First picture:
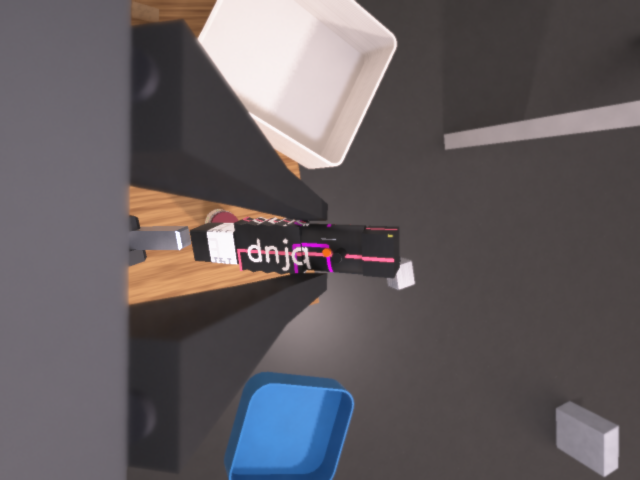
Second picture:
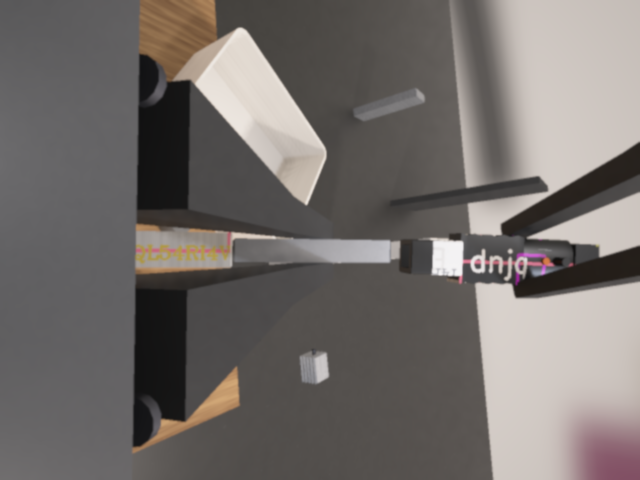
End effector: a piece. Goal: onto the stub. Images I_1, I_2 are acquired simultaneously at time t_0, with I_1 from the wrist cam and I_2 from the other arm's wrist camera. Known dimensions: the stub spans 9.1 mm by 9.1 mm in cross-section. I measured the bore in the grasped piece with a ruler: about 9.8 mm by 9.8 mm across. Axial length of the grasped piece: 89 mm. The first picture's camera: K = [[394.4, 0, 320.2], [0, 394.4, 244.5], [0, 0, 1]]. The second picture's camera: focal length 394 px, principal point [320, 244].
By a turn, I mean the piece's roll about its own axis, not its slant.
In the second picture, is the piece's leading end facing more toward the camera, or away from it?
toward
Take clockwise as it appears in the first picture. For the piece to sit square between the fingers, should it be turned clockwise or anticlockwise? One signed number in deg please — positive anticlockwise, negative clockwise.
-18
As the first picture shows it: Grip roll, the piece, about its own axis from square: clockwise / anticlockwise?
anticlockwise
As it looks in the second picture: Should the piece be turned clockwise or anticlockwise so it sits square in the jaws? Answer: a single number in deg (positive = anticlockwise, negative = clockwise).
18
